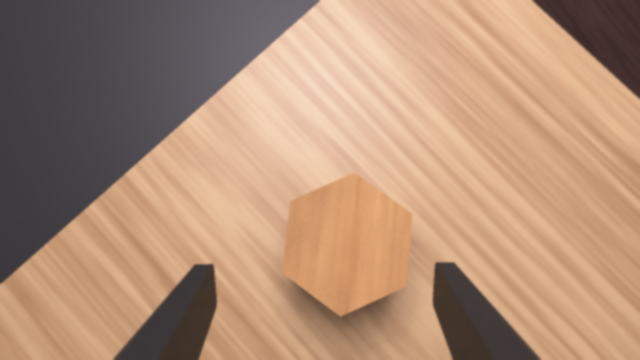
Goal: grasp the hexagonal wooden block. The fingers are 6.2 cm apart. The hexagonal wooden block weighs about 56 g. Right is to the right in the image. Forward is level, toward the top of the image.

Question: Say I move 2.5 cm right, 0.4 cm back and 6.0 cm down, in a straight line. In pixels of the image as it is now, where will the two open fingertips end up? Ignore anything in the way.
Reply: (309, 283) and (460, 282)

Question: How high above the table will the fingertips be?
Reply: 4.5 cm

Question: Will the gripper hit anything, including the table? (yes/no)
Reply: no
